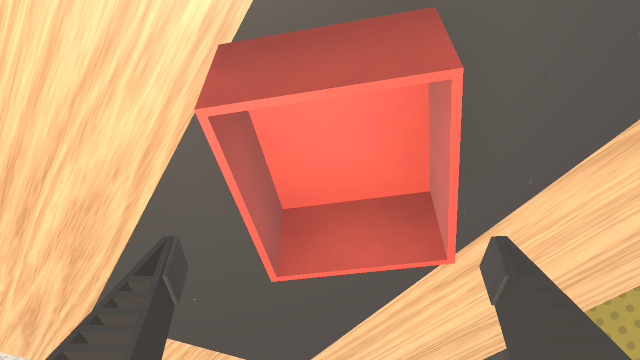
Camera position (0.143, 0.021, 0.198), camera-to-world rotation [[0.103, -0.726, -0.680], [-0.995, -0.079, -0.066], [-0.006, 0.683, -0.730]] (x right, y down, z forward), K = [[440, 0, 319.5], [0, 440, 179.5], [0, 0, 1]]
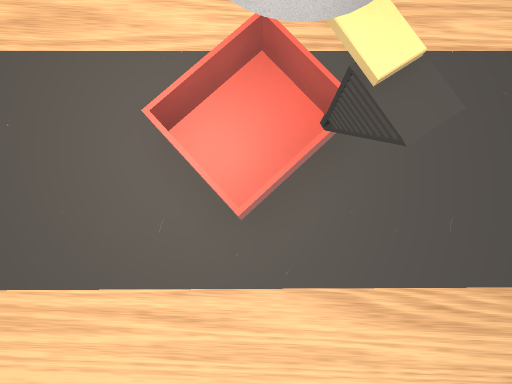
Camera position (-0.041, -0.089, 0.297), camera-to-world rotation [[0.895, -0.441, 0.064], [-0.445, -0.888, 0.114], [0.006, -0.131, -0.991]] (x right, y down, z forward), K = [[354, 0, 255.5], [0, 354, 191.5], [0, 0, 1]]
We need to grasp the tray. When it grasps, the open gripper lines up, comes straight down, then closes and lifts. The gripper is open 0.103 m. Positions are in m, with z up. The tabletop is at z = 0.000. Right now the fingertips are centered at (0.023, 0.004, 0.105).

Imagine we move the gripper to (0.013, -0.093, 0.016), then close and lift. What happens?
It's held firmly, and lifts cleanly.

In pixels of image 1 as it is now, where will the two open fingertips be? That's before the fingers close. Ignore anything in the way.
(415, 139) and (614, 138)

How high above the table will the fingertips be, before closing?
0.016 m

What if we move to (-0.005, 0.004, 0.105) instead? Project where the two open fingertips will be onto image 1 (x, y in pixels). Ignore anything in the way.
(191, 295) and (459, 295)

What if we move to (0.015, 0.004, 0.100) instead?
(189, 254) and (472, 254)

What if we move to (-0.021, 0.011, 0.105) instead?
(179, 315) and (431, 316)

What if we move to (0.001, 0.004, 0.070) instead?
(207, 218) and (445, 217)

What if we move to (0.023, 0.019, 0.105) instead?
(141, 248) and (443, 248)

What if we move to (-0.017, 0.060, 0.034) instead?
(114, 182) and (314, 181)

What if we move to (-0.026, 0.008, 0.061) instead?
(208, 240) and (418, 240)

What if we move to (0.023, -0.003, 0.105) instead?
(204, 253) and (504, 253)
